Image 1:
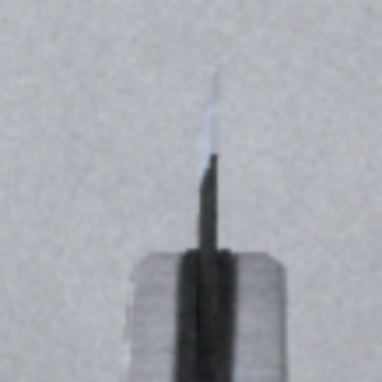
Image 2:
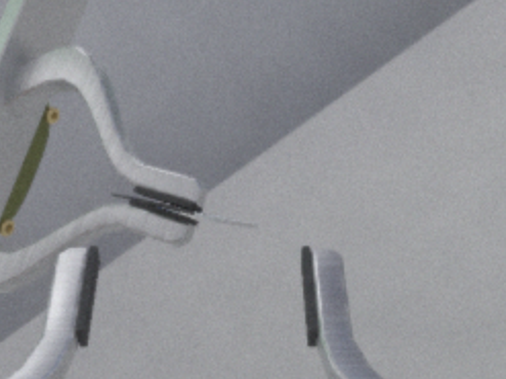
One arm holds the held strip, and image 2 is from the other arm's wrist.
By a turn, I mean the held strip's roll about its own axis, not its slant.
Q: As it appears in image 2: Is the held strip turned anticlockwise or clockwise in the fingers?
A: anticlockwise
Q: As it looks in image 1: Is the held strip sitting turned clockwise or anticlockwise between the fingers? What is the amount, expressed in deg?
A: 10° clockwise
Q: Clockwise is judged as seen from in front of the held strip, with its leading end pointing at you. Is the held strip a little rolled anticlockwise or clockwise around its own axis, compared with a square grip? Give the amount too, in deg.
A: 10° anticlockwise
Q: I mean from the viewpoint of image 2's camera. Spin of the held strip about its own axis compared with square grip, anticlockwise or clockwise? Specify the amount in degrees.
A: 10° anticlockwise
